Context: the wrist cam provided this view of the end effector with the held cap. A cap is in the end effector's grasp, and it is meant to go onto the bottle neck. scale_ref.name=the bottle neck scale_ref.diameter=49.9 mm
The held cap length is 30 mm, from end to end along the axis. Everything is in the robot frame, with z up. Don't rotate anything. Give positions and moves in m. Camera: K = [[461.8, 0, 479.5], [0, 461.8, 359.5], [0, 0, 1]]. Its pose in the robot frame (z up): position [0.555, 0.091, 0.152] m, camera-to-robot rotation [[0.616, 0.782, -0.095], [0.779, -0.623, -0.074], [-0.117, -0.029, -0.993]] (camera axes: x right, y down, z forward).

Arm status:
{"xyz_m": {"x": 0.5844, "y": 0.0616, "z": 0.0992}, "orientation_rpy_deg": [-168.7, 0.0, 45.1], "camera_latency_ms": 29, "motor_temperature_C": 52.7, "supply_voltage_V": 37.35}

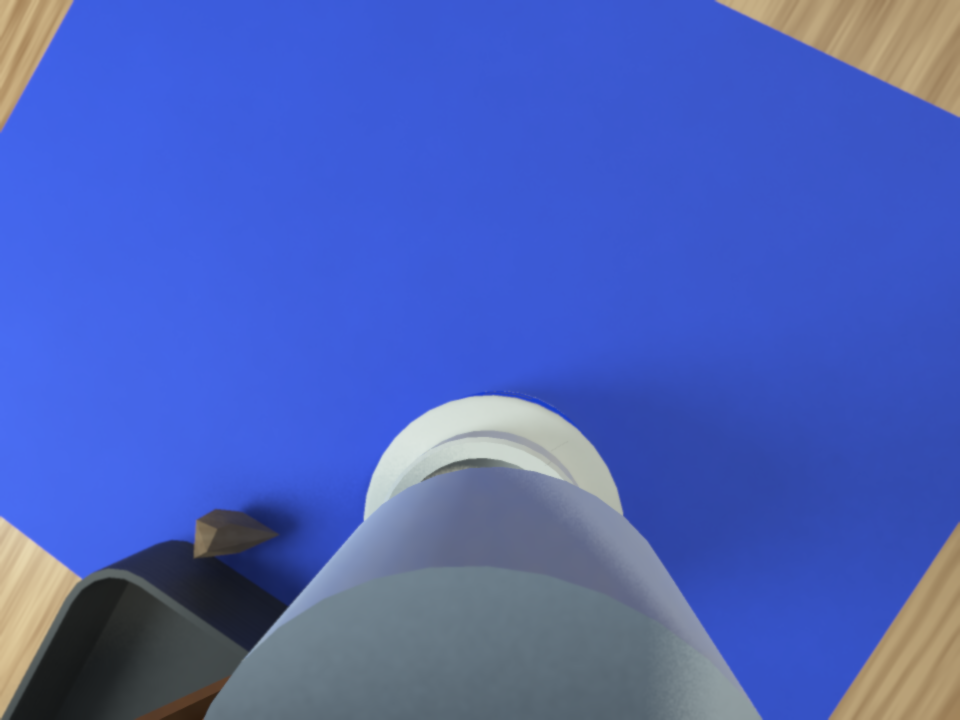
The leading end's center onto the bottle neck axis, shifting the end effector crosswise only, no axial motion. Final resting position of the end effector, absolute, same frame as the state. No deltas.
{"x": 0.5792, "y": 0.0584, "z": 0.0992}
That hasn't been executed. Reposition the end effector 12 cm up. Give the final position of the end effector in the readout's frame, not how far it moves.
{"x": 0.5844, "y": 0.0616, "z": 0.2192}
